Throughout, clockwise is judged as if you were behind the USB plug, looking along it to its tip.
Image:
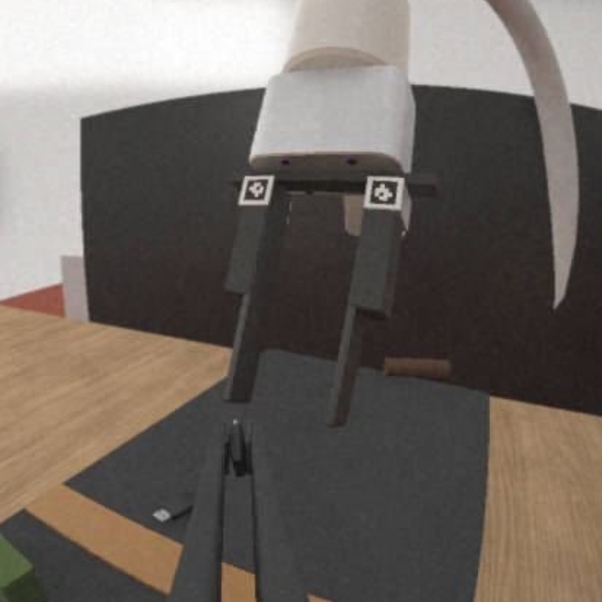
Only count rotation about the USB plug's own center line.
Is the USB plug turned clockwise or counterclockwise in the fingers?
Counterclockwise

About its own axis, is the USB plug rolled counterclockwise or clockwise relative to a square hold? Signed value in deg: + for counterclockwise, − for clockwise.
+12
